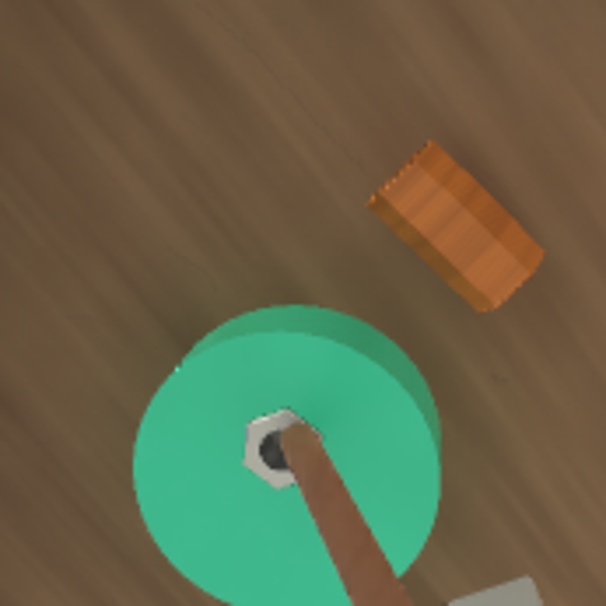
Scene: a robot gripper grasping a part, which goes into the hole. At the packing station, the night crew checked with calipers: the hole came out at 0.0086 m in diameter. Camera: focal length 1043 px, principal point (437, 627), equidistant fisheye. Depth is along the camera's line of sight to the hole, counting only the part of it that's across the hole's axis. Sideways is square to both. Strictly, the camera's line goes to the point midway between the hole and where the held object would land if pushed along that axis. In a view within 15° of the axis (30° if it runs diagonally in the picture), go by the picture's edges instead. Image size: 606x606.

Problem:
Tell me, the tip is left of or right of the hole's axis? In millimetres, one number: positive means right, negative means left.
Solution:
2.2
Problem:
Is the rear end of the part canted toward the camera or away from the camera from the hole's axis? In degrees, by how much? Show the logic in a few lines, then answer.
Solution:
Tip at (298, 440)
50 mm back along its center line: (355, 552)
If it were straight, that would be at (252, 567)
The difference has a component of 42.7 px toward the camera
At about 6.2 px/mm, that's 42.7 / 6.2 = 6.9 mm
Its rear end leans asin(6.9 / 50) = 8° that way, so its tip points away from the camera
Answer: 8 degrees toward
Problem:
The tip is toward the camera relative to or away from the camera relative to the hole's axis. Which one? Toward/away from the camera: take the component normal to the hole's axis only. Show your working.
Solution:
Tip at (298, 440), hole at (281, 450)
Gap along the axis ≈ 2.6 mm
Pushed straight in, it lands at (300, 435)
Its miss has a component of 20.7 px toward the camera
Scale that way ≈ 4.91 px/mm
Offset = 20.7 / 4.91 = 4.2 mm
Answer: Toward
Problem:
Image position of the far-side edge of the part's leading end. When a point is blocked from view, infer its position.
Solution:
(292, 457)
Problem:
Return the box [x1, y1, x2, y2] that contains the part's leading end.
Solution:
[279, 422, 316, 458]
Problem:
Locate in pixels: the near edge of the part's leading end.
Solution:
(304, 423)
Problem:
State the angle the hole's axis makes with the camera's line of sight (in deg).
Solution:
23
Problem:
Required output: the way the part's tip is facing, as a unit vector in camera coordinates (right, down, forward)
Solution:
[-0.28, -0.48, 0.83]
